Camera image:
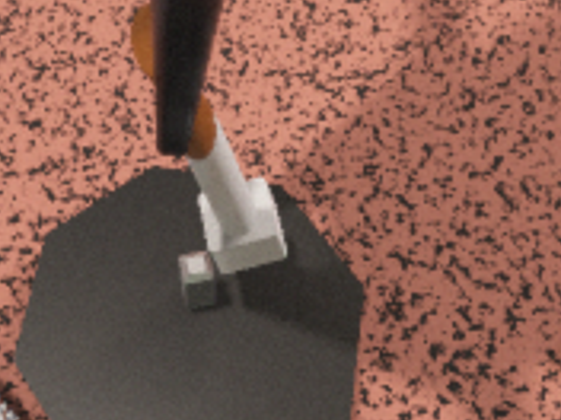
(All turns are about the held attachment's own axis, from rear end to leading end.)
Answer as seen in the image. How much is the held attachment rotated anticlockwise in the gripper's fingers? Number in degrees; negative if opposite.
10
